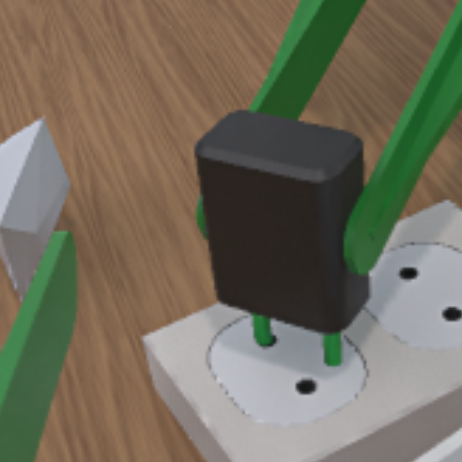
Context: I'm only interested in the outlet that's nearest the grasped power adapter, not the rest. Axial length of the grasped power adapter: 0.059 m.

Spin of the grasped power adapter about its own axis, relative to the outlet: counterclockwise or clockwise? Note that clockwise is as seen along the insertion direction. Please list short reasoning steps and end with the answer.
Across its leading end, its midline runs from (256, 338) to (341, 364)
Matched to the outlet, that would run from (274, 325) to (323, 378)
So it's rolled about 31° counterclockwise
Answer: counterclockwise
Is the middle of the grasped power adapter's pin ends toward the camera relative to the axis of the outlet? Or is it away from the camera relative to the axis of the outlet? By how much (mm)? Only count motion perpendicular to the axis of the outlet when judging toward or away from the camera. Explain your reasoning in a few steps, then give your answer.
Leading end at (298, 351), outlet at (286, 362)
Gap along the axis ≈ 0.7 mm
Pushed straight in, it lands at (298, 353)
Its miss has a component of 7.6 px away from the camera
Scale that way ≈ 2.94 px/mm
Offset = 7.6 / 2.94 = 2.6 mm
Answer: away, 2.6 mm
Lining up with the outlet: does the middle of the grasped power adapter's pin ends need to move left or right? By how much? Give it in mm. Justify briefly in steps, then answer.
Leading end at (298, 351), outlet at (286, 362)
Gap along the axis ≈ 0.7 mm
Pushed straight in, it lands at (298, 353)
Its miss has a component of 13.6 px right
Scale that way ≈ 4.21 px/mm
Offset = 13.6 / 4.21 = 3.2 mm
Answer: left, 3.2 mm
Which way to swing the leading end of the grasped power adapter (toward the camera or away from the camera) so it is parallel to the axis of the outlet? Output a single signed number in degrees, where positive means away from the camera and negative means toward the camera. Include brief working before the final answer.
If it were straight, the grasped power adapter would be seen about 46° from end-on
It's seen about 49° from end-on
Its back end leans 49 - 46 = 3° away from the camera, so its leading end points toward the camera
Answer: 3
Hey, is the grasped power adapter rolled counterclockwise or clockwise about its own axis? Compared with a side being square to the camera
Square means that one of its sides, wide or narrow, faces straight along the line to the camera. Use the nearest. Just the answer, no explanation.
clockwise
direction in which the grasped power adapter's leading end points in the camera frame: [0.10, 0.81, 0.59]
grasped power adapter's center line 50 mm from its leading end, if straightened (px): (276, 181)
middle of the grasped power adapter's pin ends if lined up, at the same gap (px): (285, 360)
